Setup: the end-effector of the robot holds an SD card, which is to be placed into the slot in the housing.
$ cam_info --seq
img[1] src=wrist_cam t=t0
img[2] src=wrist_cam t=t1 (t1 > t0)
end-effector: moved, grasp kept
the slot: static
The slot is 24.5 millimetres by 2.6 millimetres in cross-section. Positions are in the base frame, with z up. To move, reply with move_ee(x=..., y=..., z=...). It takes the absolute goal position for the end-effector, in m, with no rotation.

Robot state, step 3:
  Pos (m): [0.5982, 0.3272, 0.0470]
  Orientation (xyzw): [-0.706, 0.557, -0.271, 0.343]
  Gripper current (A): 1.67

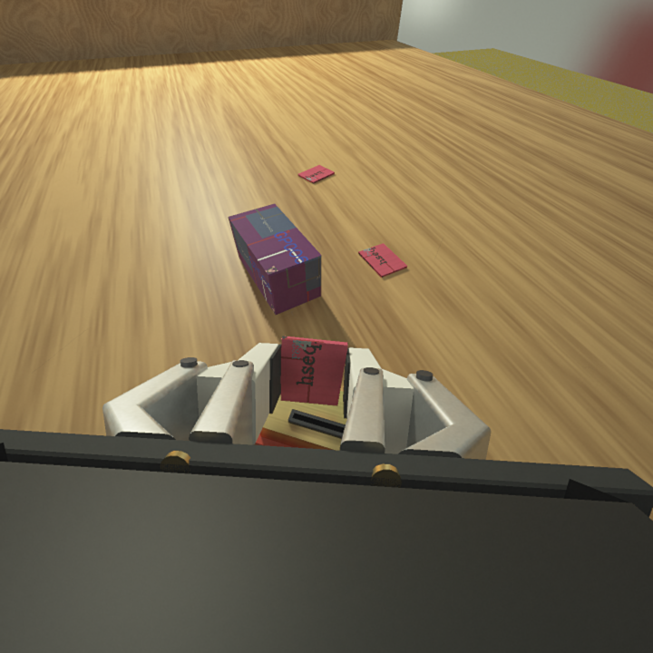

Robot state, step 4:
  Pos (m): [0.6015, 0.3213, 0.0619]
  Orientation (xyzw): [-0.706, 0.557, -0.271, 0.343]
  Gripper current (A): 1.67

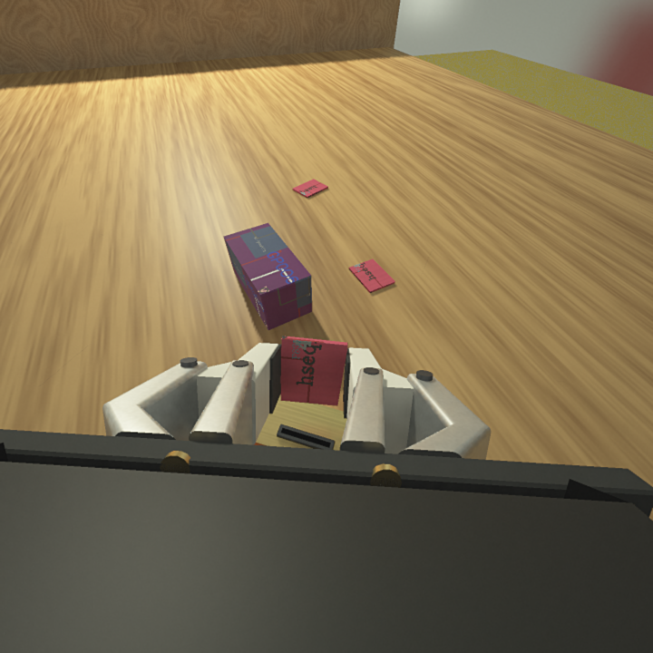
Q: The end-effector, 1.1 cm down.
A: move_ee(x=0.6015, y=0.3213, z=0.0509)
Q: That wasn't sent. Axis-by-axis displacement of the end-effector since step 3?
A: [0.0033, -0.0059, 0.0149]
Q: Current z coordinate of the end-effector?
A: 0.0619 m
